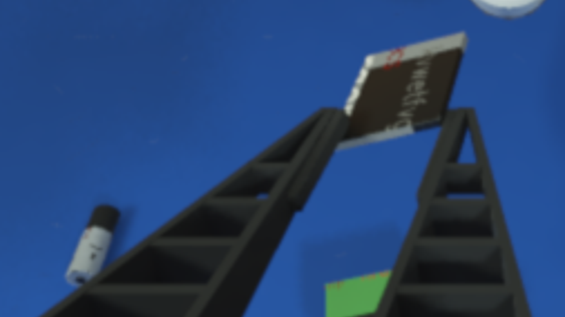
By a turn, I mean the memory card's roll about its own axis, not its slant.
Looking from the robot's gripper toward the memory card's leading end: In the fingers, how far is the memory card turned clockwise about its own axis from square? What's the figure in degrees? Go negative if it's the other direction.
-16
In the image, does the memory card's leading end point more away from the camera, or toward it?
away
